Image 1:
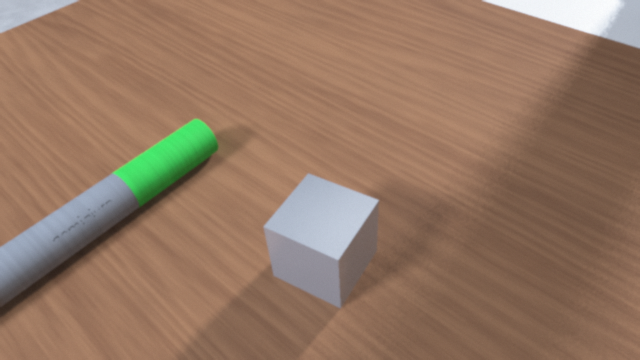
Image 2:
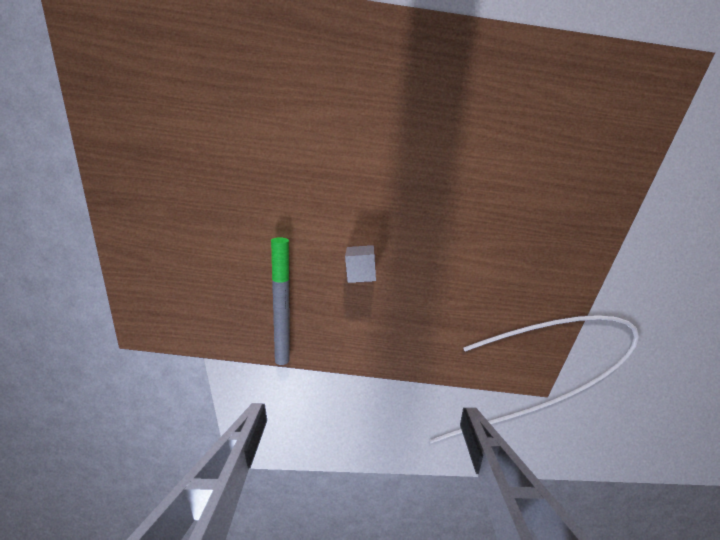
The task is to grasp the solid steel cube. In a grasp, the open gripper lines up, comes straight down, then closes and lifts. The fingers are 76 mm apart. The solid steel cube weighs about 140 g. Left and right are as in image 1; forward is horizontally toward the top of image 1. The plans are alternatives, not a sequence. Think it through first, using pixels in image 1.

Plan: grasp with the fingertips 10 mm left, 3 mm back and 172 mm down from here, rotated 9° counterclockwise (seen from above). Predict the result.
Open fingertips: [218, 188] and [433, 264]
Their height above the table: 20 mm
Way in: clear.
The fingers overlap it by 5 mm from their tips.
Width at the pads: 26 mm
Once gripped, the pads press on it head-on.
Weight: about 140 g
Center of mass: [324, 239], 0 mm horizontally from the middle of where it's gripped
The pads can hold that.
Answer: It's held firmly, and lifts cleanly.

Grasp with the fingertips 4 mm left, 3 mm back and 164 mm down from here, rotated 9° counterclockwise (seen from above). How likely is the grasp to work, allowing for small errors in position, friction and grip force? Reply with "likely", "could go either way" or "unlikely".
Open fingertips: [230, 168] and [455, 244]
Their height above the table: 29 mm
Way in: clear.
Between the pads: nothing. They close 3 mm short of it.
Answer: unlikely

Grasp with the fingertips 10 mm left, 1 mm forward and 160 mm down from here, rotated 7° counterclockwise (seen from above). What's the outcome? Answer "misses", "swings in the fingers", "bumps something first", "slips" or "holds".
Open fingertips: [214, 152] and [432, 230]
Their height above the table: 32 mm
Way in: clear.
Between the pads: nothing. They close 6 mm short of it.
Answer: misses

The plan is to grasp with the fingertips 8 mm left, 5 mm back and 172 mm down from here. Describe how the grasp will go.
Open fingertips: [232, 180] and [431, 283]
Their height above the table: 20 mm
Way in: clear.
The fingers overlap it by 6 mm from their tips.
Width at the pads: 26 mm
Once gripped, the pads press on it about 5° from head-on.
Weight: about 140 g
Center of mass: [324, 239], 1 mm horizontally from the middle of where it's gripped
The pads can hold that.
Answer: It's held firmly, and lifts cleanly.

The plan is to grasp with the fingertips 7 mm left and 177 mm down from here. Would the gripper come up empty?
Open fingertips: [240, 182] and [432, 280]
Their height above the table: 15 mm
Way in: clear.
The fingers overlap it by 11 mm from their tips.
Width at the pads: 26 mm
Once gripped, the pads press on it about 5° from head-on.
Weight: about 140 g
Center of mass: [324, 239], 4 mm horizontally from the middle of where it's gripped
The pads can hold that.
Answer: No.
